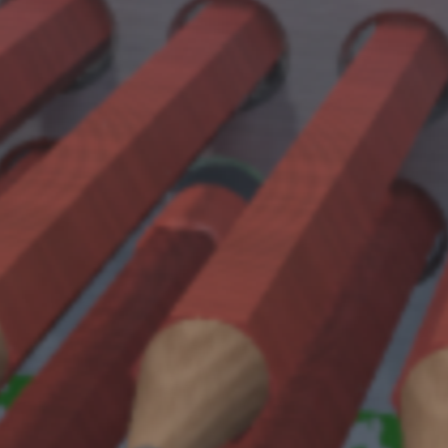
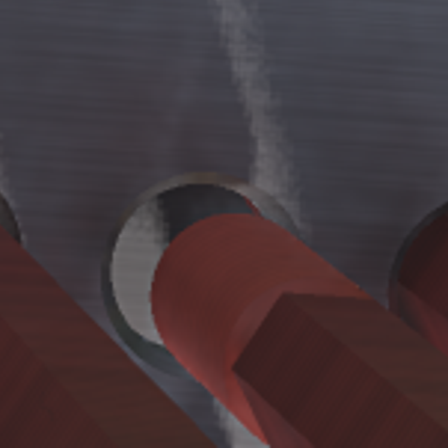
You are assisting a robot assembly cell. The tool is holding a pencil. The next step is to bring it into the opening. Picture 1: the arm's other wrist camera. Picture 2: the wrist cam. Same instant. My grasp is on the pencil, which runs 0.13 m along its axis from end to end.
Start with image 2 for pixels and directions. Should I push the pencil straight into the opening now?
Yes. It's lined up and straight, so guide it straight in.
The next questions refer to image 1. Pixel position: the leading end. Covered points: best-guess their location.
(212, 229)
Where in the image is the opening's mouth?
(220, 215)
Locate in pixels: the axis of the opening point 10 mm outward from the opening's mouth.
(197, 246)
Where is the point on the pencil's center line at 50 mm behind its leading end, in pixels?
(70, 422)
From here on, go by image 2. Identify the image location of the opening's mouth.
(205, 276)
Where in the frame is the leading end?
(228, 291)
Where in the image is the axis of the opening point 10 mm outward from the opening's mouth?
(273, 336)
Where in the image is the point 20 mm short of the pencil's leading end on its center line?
(380, 425)
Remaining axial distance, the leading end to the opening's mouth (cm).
0.36 cm
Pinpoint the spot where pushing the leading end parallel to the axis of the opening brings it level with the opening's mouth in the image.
(205, 271)
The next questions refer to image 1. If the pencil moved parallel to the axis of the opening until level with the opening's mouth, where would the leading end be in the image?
(220, 218)
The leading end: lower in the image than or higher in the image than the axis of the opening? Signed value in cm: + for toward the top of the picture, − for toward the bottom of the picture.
-0.03
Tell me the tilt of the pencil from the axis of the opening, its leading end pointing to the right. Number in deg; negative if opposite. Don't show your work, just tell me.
0
